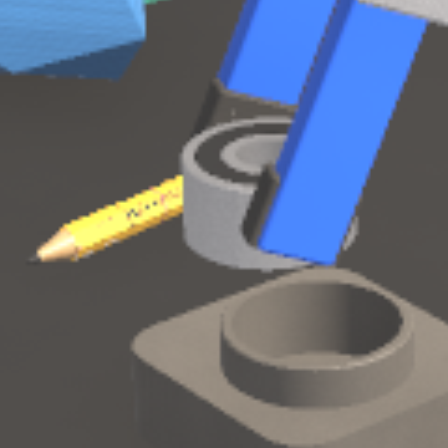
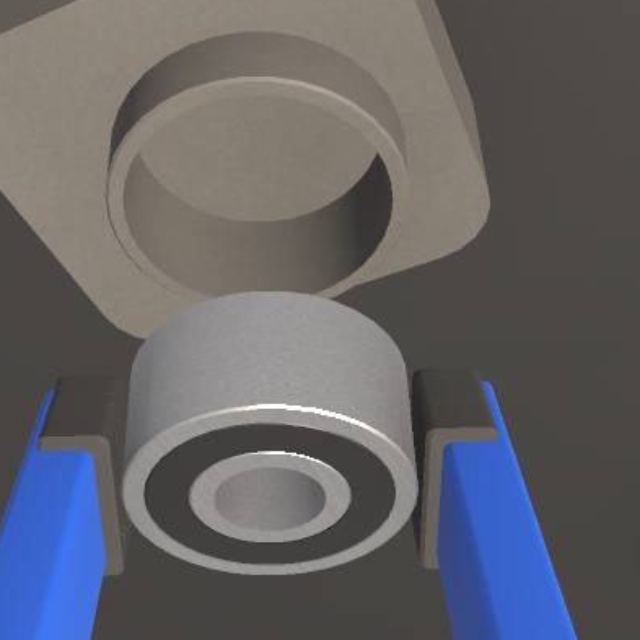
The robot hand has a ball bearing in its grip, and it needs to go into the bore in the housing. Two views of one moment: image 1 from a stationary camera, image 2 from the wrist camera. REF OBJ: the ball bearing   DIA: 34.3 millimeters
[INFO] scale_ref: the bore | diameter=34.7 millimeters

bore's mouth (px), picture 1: [316, 321]
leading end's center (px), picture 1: [270, 230]
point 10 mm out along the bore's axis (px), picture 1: [316, 277]
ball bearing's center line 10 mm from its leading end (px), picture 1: [269, 184]
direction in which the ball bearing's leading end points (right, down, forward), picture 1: [0.02, 0.92, 0.38]
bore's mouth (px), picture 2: [258, 208]
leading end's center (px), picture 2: [268, 388]
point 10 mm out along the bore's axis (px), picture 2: [258, 263]
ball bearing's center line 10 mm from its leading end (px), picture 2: [269, 453]
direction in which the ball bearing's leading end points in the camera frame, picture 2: [-0.01, -0.81, 0.59]
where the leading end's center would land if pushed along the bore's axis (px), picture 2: [267, 262]
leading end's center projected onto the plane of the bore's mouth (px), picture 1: [272, 329]

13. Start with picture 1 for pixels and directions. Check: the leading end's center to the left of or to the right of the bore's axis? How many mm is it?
9 mm left

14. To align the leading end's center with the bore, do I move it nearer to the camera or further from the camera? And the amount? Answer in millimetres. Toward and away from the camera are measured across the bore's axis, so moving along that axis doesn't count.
3 mm further

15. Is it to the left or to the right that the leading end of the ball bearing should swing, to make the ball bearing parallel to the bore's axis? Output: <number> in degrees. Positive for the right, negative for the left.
0
